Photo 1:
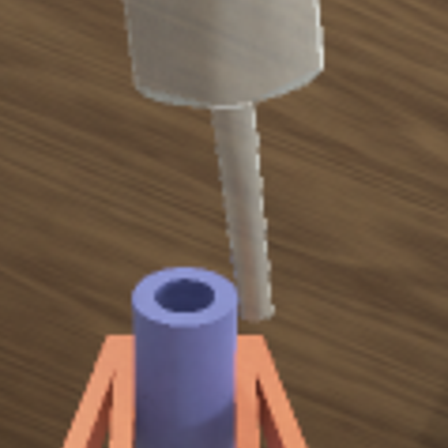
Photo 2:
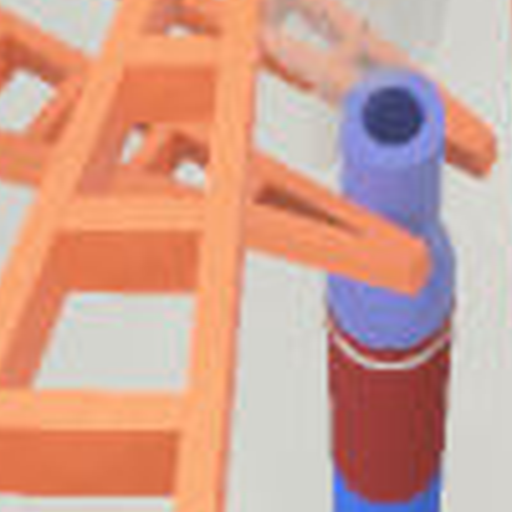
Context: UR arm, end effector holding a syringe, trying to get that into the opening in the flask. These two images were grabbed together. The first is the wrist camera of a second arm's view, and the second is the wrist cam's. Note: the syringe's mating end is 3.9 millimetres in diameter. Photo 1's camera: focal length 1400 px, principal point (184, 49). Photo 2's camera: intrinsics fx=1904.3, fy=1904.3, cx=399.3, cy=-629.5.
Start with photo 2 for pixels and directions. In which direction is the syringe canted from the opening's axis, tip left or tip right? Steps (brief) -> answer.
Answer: Tip at (321, 151)
20 mm back along its center line: (344, 29)
If it were straight, that would be at (317, 42)
The difference has a component of 27.4 px right
At about 11.7 px/mm, that's 27.4 / 11.7 = 2.3 mm
Its rear end leans asin(2.3 / 20) = 7° that way, so its tip points left
Answer: left

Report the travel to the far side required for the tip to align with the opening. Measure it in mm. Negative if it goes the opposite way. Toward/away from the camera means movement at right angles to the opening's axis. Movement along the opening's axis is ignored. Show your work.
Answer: Photo 2: tip at (321, 151), opening at (392, 116)
Photo 1: tip at (256, 312), opening at (184, 295)
Let g be the gap along the axis, d the offset away from photo 2's camera, and s the offset to the right in photo 2
s ≈ -6.7 mm
In photo 2 it looks -3.2 mm out along the axis: 0.45 g + 0.89 d + 0.04 s = -3.2
In photo 1 it looks -1.6 mm out along the axis: 0.84 g - 0.3 d + 0.46 s = -1.6
Solving: g = 0.5 mm, d = -3.5 mm
Answer: 3.5
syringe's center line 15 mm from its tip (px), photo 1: (239, 167)
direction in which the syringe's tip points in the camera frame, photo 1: [0.12, 0.94, 0.33]
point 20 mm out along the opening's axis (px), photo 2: (394, 5)
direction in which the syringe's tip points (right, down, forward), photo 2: [-0.13, 0.78, 0.62]
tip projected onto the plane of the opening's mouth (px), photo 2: (321, 154)
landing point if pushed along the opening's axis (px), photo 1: (255, 317)
